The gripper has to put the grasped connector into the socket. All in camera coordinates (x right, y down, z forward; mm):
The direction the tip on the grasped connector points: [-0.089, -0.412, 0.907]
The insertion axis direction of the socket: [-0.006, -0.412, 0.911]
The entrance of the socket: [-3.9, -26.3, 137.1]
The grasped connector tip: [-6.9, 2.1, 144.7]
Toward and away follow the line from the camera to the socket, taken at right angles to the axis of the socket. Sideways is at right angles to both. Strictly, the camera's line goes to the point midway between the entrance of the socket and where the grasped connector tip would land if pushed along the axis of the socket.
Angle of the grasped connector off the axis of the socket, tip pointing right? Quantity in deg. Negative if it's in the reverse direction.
-5
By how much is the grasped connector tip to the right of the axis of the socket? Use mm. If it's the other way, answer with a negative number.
-0.1
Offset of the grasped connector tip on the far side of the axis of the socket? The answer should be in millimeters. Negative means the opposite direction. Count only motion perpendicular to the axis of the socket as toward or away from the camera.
29.2
